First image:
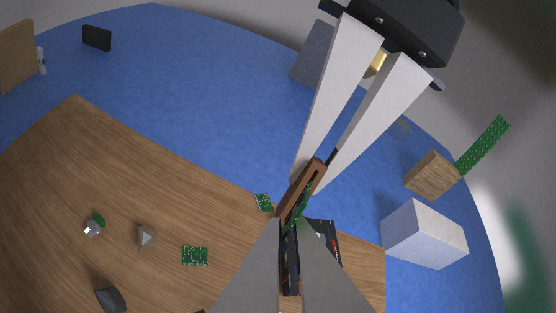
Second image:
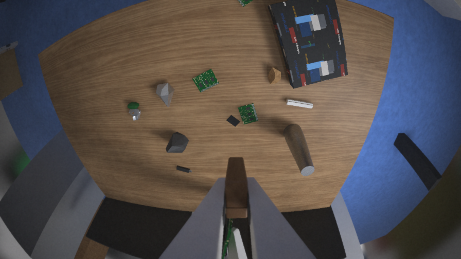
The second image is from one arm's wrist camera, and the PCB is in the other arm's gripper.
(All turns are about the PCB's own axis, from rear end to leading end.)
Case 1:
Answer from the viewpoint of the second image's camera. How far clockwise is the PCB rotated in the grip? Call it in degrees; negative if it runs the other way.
-30
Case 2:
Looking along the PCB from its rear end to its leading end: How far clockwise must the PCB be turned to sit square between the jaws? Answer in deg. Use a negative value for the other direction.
-30
